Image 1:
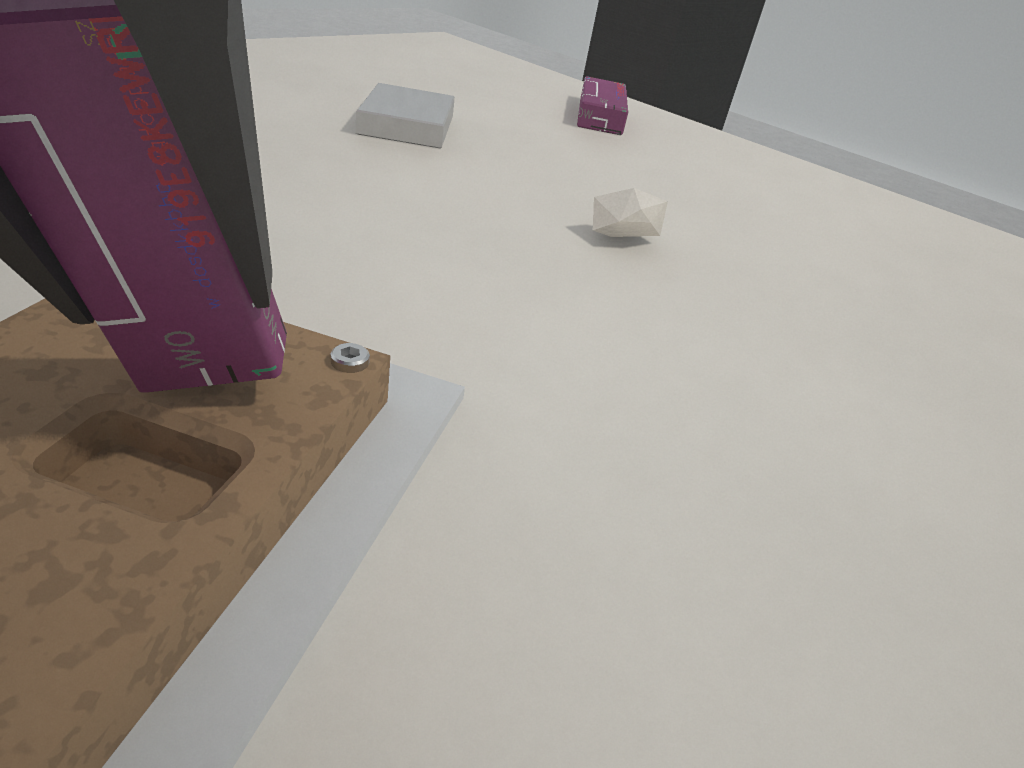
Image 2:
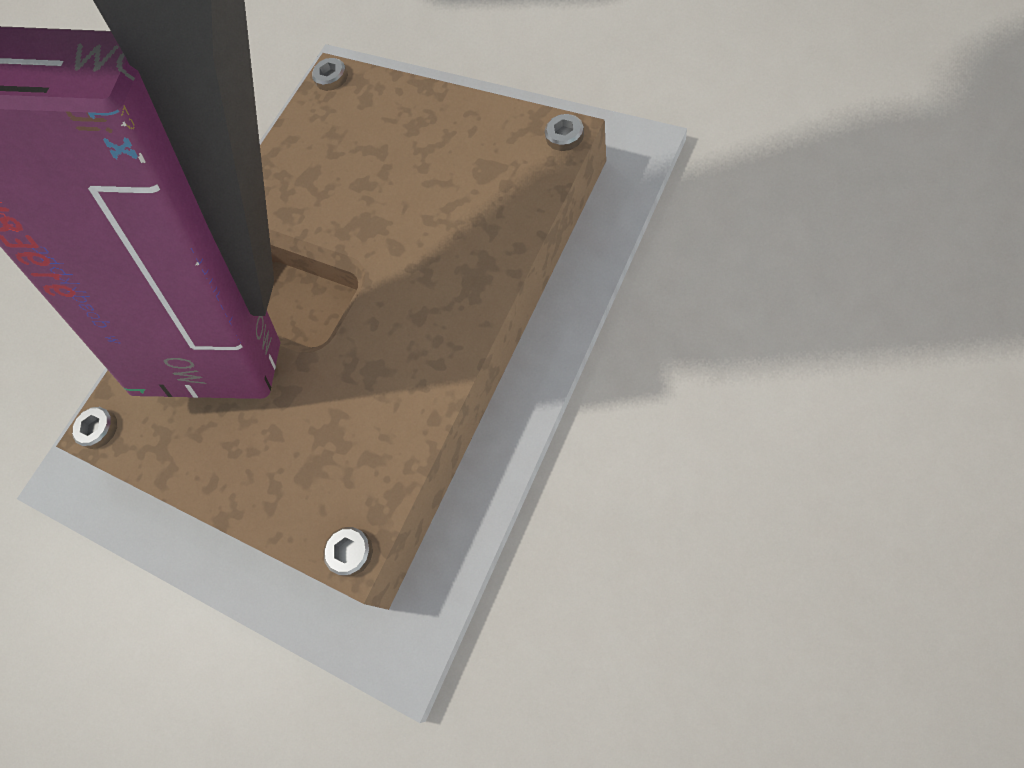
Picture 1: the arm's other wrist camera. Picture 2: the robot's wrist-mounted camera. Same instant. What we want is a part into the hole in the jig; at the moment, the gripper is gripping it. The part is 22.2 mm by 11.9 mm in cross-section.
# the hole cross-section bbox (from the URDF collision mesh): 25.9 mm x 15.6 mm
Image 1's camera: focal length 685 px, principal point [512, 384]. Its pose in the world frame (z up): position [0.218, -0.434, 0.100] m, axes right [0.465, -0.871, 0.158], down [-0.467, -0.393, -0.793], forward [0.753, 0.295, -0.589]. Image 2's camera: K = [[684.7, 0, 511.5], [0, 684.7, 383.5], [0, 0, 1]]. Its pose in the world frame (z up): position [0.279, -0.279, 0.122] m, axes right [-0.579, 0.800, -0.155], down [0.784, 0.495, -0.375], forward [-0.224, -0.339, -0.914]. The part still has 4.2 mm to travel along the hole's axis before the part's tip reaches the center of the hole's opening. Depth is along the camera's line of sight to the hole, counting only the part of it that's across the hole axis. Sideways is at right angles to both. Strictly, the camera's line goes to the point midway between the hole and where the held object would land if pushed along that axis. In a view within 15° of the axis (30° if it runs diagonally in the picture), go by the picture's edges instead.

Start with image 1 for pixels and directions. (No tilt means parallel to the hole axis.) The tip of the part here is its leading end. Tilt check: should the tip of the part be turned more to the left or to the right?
left

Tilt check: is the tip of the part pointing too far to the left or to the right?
right

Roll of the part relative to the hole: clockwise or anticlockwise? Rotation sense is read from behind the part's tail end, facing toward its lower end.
Anticlockwise

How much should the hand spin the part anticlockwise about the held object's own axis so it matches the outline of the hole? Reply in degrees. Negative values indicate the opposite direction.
-25.4

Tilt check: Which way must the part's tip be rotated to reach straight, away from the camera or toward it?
The tip must be rotated 4.5° toward the camera.

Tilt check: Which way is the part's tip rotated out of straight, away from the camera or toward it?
The tip is rotated 4.5° away from the camera.

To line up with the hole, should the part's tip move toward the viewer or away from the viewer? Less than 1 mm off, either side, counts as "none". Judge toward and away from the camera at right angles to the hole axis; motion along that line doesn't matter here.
Toward

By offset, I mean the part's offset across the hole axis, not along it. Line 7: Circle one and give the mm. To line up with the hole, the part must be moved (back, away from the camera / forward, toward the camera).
Forward, toward the camera, 13.8 mm

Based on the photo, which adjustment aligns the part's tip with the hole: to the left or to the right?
Left

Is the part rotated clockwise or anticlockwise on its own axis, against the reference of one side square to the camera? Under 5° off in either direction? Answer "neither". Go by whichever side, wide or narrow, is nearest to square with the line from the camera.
Clockwise
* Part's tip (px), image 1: [216, 363]
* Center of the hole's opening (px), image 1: [138, 451]
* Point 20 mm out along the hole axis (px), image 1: [113, 337]
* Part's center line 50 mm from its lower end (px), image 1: [65, 43]
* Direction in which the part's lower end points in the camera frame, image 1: [0.02, 0.69, 0.72]
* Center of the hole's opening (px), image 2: [278, 286]
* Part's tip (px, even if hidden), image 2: [207, 368]
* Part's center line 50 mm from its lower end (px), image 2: [41, 104]
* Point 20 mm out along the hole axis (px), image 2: [215, 218]
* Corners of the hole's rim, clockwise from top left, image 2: [243, 231], [360, 271], [316, 347], [198, 300]
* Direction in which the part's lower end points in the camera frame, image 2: [-0.05, 0.51, 0.86]
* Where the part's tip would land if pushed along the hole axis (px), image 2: [221, 378]
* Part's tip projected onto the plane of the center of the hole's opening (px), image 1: [219, 383]
